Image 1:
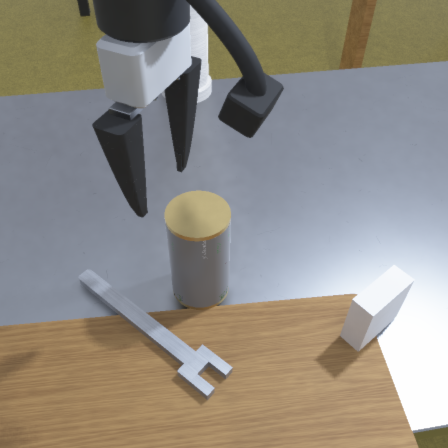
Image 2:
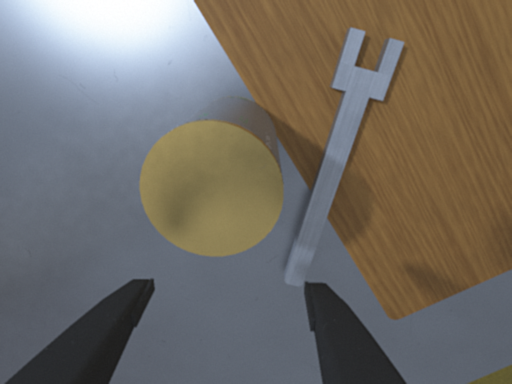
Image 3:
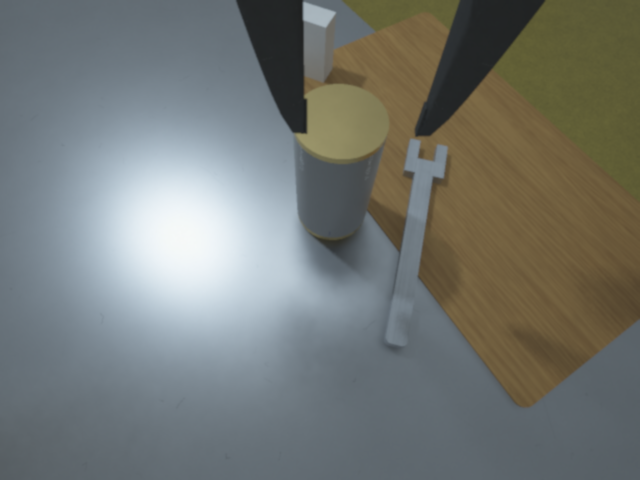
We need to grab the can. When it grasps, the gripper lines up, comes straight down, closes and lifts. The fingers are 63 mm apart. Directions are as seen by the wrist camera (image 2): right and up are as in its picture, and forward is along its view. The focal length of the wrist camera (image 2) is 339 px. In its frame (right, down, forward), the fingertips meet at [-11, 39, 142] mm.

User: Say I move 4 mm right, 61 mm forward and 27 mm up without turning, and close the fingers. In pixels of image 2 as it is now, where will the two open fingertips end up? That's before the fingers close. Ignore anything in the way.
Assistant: [191, 211] and [296, 213]

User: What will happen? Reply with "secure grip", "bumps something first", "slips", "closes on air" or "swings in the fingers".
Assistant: bumps something first
